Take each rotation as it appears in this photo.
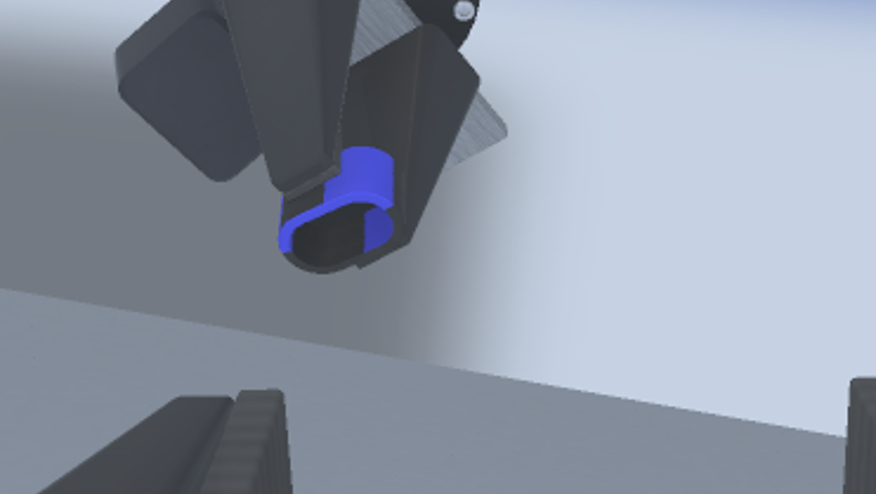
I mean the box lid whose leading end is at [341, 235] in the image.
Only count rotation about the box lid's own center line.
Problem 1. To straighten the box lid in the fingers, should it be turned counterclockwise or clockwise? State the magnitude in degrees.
counterclockwise, 5°
